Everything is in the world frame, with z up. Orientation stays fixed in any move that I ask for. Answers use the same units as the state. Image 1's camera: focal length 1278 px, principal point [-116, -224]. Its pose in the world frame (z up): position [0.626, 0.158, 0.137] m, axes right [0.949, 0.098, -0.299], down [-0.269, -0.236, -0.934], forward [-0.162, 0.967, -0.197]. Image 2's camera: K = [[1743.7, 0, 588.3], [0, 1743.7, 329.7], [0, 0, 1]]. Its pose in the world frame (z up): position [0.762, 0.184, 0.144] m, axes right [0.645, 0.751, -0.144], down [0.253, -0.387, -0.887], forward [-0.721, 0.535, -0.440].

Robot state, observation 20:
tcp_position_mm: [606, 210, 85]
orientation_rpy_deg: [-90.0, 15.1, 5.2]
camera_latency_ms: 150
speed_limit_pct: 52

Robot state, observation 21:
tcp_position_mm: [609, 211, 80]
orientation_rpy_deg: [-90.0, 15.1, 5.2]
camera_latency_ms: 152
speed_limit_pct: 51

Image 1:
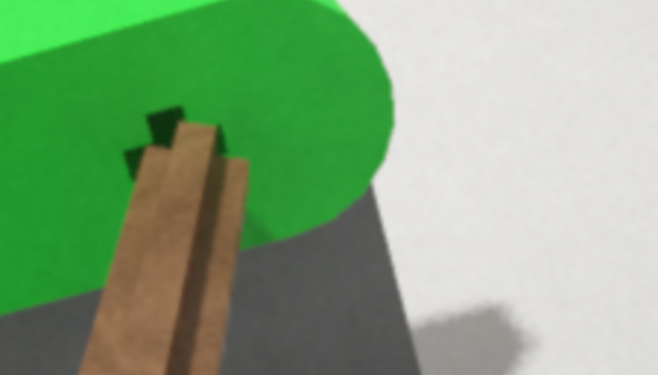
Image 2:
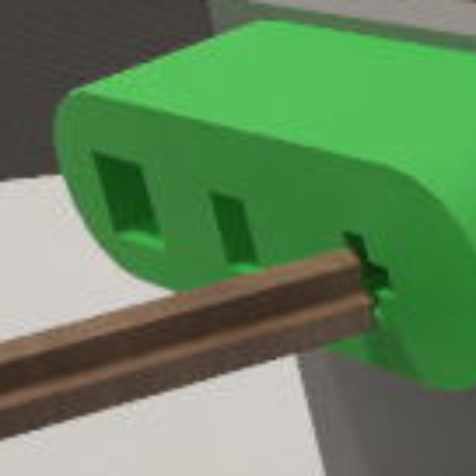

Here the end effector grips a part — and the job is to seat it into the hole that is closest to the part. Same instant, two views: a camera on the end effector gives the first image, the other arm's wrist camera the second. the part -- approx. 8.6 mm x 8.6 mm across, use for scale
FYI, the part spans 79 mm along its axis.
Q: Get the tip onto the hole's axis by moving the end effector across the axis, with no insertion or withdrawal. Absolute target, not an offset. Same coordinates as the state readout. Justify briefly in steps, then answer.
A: Now at [609, 211, 80]
Move by [-1, 0, 1]
x: 609 - 1 = 608
y: 211 + 0 = 211
z: 80 + 1 = 81
=> [608, 211, 81]
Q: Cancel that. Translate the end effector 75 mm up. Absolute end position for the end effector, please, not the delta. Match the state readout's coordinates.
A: [609, 211, 155]
